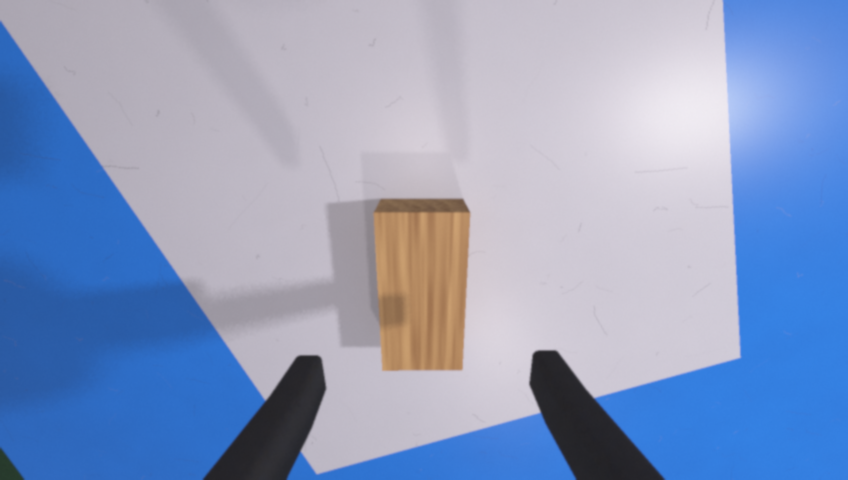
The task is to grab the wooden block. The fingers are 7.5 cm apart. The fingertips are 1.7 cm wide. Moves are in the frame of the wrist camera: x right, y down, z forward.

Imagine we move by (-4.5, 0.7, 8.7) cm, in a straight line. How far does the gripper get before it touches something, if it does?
About 7.0 cm
